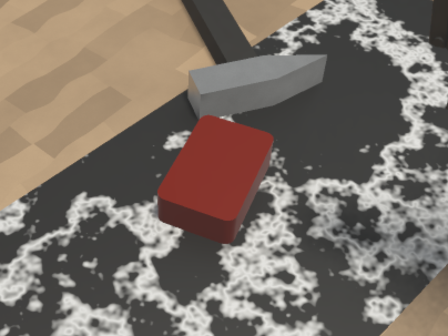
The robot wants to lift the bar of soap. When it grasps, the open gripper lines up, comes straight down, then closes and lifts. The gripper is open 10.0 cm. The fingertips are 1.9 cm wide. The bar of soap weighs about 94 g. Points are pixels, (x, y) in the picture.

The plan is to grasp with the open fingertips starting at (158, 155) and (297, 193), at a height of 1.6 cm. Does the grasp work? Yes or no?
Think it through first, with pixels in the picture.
Way in: clear.
The fingers overlap it by 0.9 cm from their tips.
Width at the pads: 5.6 cm
Once gripped, the pads press on it head-on.
Weight: about 94 g
Center of mass: (216, 176), 0.2 cm horizontally from the middle of where it's gripped
The pads can hold that.
Answer: Yes
